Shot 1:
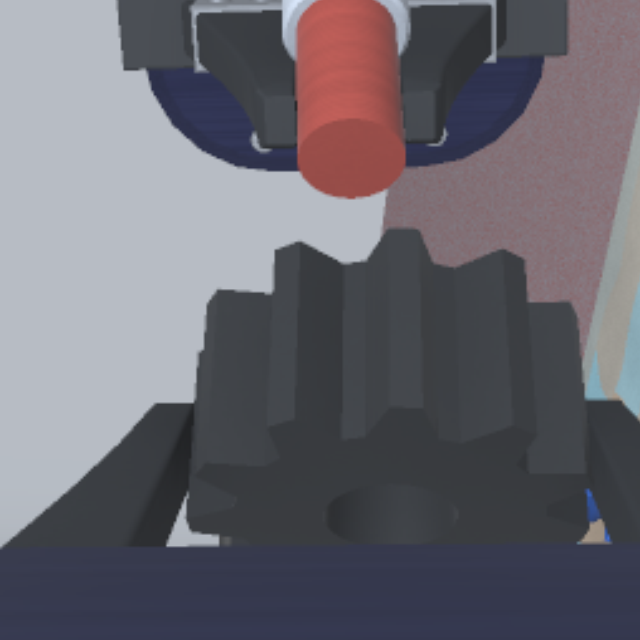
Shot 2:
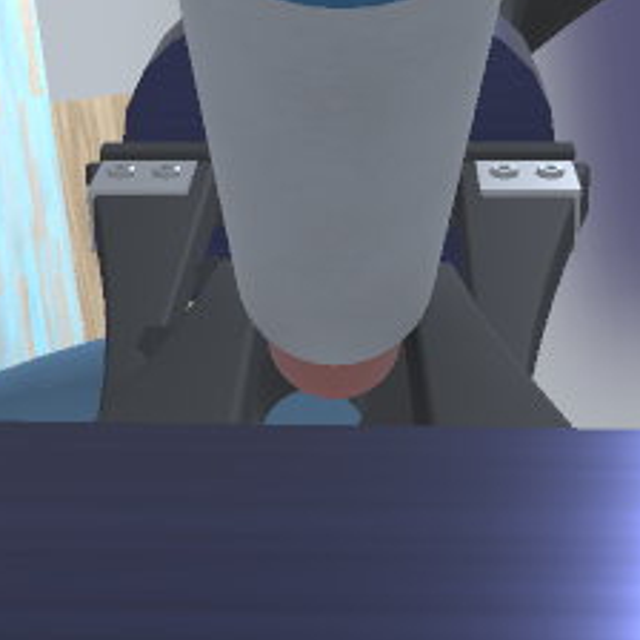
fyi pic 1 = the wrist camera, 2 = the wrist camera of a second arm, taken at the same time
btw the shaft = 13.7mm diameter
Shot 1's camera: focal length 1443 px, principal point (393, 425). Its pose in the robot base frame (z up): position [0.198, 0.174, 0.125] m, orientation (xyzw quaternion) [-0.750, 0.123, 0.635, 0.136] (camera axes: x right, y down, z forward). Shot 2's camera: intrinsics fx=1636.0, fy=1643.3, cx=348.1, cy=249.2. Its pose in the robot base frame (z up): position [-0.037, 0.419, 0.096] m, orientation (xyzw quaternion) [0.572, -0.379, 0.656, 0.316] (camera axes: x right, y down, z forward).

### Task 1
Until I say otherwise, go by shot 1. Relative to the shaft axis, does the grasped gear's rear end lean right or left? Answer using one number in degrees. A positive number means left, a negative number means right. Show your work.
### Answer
Leading end at (389, 350)
20 mm back along its center line: (390, 504)
If it were straight, that would be at (397, 497)
The difference has a component of 7.3 px left
At about 9.39 px/mm, that's 7.3 / 9.39 = 0.8 mm
Its rear end leans asin(0.8 / 20) = 2° that way, so its leading end points right
=> 2
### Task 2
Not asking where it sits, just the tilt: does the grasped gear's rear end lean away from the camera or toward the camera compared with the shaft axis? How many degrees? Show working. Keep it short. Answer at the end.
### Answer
If it were straight, the grasped gear would be seen about 51° from end-on
It's seen about 55° from end-on
Its rear end leans 55 - 51 = 4° away from the camera, so its leading end points toward the camera
=> Away, 4°
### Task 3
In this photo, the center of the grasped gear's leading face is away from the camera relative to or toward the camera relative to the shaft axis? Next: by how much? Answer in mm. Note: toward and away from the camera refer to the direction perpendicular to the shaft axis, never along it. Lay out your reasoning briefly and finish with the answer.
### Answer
Shot 1: leading end at (389, 350), shaft at (351, 159)
Shot 2: leading end at (305, 398), shaft at (334, 333)
Let g be the gap along the axis, d the offset away from shot 1's camera, and s the offset to the right in shot 1
s ≈ 3.4 mm
In shot 1 it looks 21.5 mm out along the axis: 0.69 g + 0.72 d - 0.01 s = 21.5
In shot 2 it looks 7.8 mm out along the axis: 0.23 g + 0.97 d - 0.02 s = 7.8
Solving: g = 30.2 mm, d = 0.9 mm
=> Away, 0.9 mm
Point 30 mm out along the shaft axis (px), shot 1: (359, 345)
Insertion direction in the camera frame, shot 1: [-0.05, -0.81, 0.58]
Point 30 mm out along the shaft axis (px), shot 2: (333, 391)
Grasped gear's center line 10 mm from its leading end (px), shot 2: (309, 419)
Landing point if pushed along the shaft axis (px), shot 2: (301, 340)
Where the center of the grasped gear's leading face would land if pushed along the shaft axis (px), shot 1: (378, 163)
